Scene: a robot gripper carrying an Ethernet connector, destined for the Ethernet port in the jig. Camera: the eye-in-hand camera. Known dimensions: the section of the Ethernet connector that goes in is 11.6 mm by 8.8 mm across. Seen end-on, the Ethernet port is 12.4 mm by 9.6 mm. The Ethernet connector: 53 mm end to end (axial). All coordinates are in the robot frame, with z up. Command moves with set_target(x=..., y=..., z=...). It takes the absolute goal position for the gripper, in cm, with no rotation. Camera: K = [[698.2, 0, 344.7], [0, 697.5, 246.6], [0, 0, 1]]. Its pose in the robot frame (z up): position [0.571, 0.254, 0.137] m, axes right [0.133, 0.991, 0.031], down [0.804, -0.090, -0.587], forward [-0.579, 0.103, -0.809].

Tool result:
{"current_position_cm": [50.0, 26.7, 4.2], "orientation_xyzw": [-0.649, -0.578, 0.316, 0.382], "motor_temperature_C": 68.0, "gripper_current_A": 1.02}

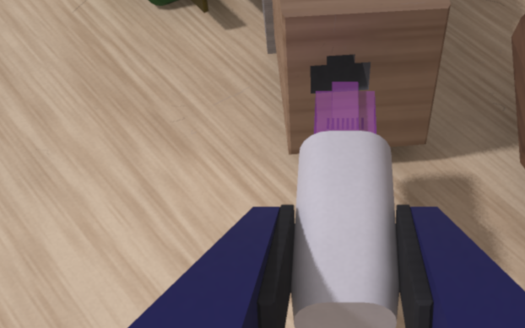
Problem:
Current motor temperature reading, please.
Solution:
68.0 C
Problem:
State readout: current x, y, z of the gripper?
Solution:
[50.0, 26.7, 4.2]
